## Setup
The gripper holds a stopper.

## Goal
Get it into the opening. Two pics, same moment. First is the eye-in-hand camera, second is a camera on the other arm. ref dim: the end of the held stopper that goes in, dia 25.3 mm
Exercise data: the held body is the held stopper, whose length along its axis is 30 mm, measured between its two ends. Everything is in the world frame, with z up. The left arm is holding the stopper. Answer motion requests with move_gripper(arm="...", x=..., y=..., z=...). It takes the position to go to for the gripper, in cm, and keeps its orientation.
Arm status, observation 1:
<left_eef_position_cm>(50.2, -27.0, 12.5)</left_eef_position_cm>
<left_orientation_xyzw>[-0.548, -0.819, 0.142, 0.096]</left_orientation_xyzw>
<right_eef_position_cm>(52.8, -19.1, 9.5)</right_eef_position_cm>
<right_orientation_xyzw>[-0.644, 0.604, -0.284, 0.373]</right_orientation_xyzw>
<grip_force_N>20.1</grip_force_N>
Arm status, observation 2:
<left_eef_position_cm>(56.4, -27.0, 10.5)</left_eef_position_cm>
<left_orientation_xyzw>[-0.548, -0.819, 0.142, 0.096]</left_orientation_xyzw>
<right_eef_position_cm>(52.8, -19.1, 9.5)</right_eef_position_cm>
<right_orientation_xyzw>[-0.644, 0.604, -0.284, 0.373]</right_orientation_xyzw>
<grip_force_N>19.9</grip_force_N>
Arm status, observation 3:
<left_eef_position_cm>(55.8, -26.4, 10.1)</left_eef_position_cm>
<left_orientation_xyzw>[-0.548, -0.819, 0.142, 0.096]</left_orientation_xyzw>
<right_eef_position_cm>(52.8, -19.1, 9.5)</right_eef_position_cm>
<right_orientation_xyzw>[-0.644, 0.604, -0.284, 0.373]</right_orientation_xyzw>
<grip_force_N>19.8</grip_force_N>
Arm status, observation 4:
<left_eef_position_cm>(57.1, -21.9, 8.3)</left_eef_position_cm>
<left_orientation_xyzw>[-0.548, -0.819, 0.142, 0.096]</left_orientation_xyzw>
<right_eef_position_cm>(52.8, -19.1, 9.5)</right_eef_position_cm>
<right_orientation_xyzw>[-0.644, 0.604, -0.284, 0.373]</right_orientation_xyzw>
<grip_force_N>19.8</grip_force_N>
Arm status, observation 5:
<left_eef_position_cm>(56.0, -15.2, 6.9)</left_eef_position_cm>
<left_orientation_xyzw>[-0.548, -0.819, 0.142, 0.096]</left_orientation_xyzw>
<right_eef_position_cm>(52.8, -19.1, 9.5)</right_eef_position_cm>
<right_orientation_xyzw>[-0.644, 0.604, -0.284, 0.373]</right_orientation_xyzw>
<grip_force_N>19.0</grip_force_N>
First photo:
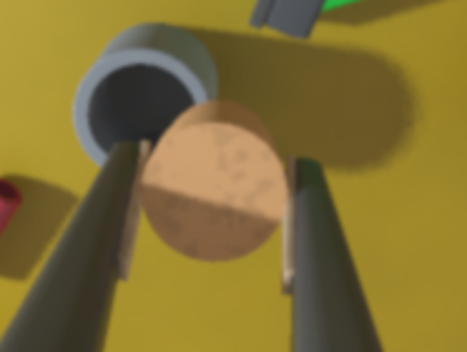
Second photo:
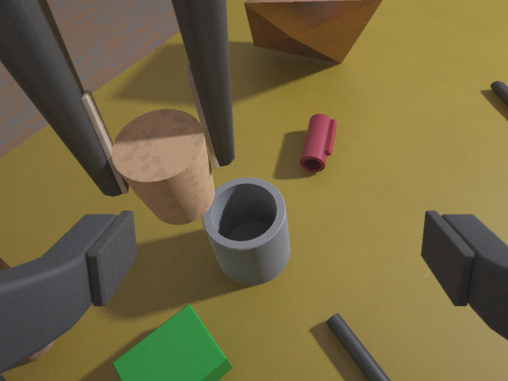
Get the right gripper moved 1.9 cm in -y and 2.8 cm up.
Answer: move_gripper(arm="right", x=52.8, y=-21.0, z=12.3)

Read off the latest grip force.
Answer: 19.0 N
